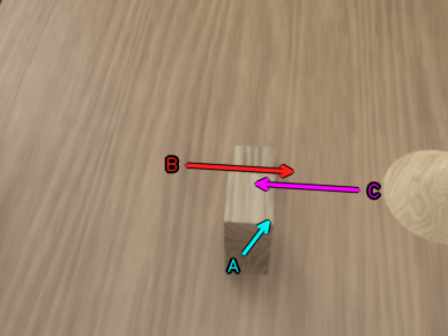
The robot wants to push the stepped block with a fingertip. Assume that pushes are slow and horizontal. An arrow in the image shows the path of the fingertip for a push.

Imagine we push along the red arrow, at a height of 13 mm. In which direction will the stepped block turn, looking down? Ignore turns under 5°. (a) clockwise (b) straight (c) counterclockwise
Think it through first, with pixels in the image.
The push goes from [187, 165] to [291, 171].
In the image, it goes mostly right.
The center of mass is at [249, 212]. Projected to the push's height, it's at [249, 221].
The push's line passes above the center of mass.
Pushing right, above the center of mass, turns it clockwise.
Answer: a
